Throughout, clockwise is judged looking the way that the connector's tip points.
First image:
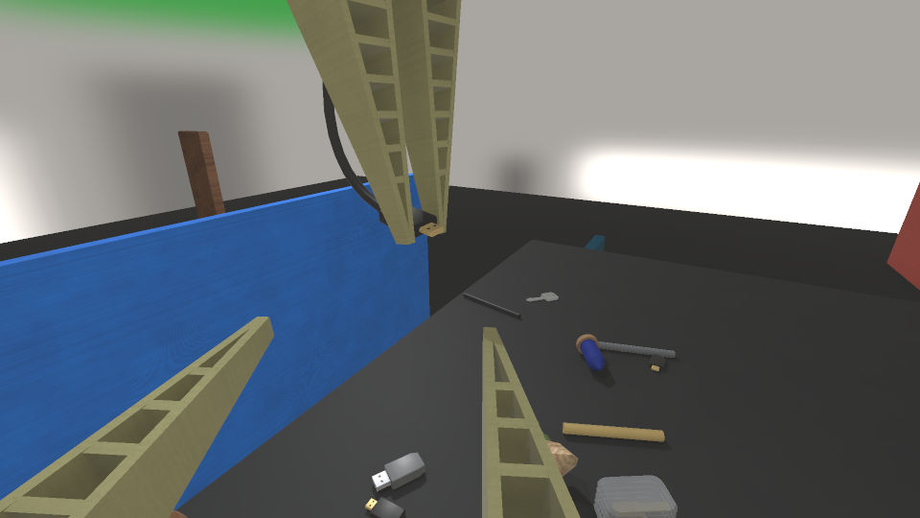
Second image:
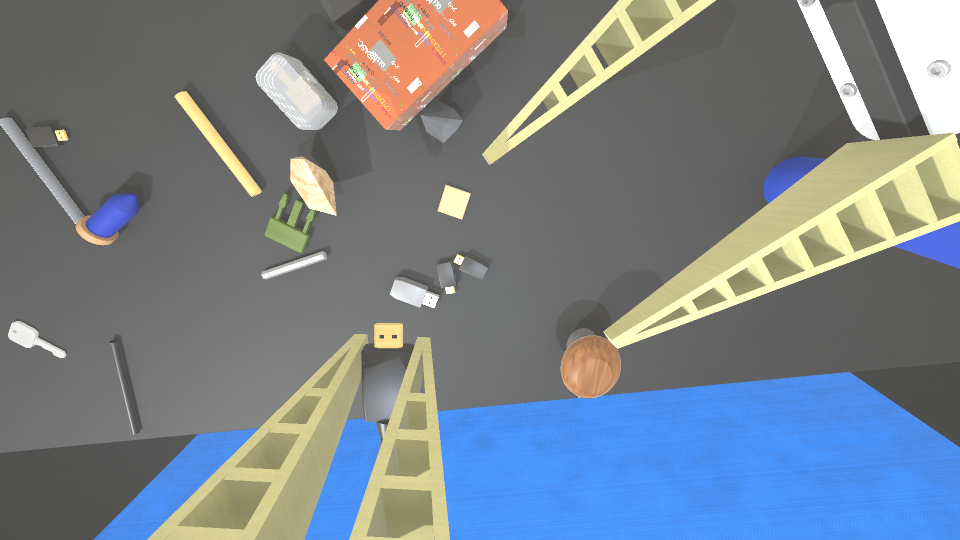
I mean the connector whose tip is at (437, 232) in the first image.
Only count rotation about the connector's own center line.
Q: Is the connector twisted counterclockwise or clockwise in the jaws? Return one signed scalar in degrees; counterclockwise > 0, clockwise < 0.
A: -7

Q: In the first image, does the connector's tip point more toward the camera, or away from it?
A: toward
